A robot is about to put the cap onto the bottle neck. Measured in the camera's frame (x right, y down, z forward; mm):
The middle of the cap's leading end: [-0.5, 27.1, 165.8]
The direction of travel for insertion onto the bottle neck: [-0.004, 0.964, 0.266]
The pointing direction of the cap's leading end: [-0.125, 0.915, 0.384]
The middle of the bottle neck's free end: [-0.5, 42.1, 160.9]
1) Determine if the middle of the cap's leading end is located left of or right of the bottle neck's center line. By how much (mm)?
0 mm
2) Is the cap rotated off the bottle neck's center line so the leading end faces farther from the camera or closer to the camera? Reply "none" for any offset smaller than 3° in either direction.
farther
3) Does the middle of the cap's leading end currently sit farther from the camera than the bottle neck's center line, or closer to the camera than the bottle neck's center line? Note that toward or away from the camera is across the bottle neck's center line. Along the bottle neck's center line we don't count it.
farther
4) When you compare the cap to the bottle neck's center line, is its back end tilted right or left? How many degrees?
7° right
